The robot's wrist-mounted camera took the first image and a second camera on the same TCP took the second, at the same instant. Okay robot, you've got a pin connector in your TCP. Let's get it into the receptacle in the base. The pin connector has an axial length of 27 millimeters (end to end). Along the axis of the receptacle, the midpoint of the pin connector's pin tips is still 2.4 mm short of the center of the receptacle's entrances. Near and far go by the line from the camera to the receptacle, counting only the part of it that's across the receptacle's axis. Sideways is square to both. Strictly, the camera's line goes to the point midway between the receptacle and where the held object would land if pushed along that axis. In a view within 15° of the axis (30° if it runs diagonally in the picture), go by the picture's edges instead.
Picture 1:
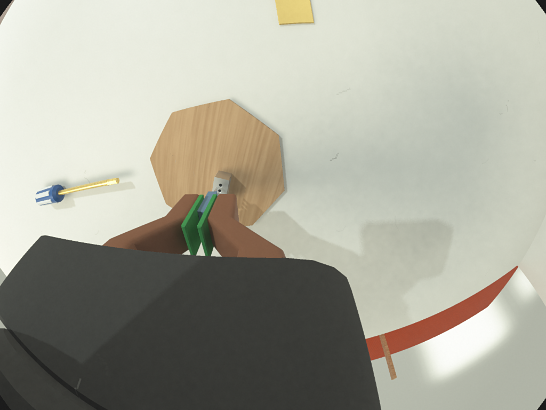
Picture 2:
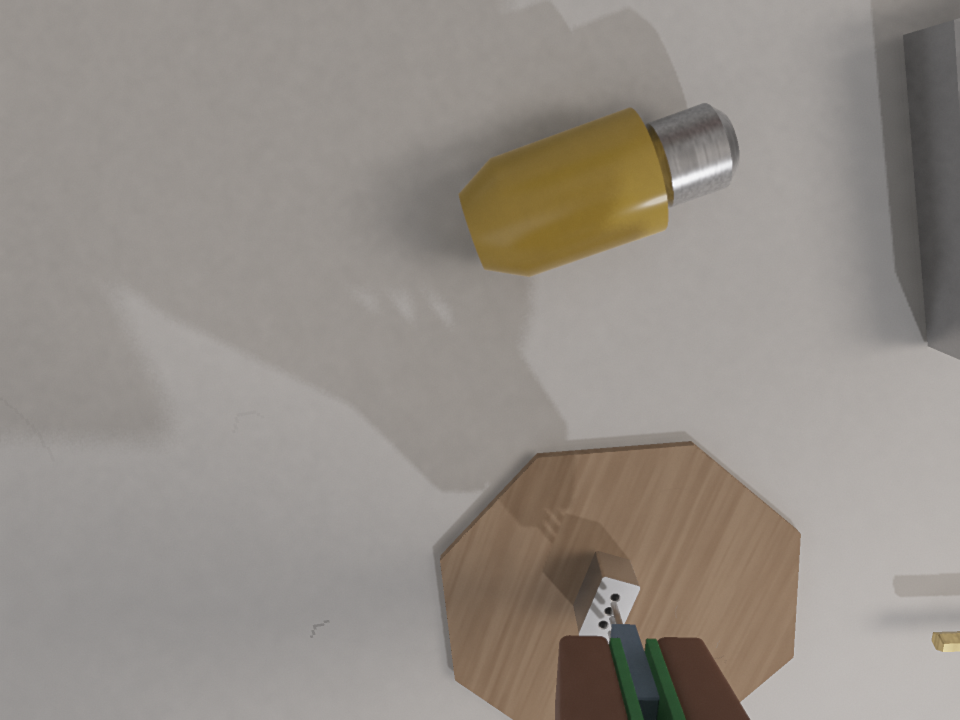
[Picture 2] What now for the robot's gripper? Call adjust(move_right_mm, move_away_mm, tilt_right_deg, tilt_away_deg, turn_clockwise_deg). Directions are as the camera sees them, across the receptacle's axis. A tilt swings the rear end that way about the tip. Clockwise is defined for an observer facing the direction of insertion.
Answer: adjust(-0.2, 0.0, 0, 0, 16)
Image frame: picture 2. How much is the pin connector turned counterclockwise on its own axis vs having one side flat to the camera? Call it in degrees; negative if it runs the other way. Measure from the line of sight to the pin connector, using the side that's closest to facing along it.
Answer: -18
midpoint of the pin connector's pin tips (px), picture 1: x=218, y=193
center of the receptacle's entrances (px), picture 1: x=219, y=191
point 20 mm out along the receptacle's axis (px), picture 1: x=210, y=211
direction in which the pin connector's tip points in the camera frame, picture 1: [0.00, -0.52, 0.85]
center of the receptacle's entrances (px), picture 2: x=609, y=611
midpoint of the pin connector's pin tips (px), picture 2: x=612, y=618
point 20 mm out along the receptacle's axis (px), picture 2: x=629, y=685
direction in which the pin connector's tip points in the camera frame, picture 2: [0.00, -0.30, 0.96]
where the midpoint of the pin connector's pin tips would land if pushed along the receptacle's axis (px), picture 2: x=610, y=611
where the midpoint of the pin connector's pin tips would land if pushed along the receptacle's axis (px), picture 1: x=219, y=191
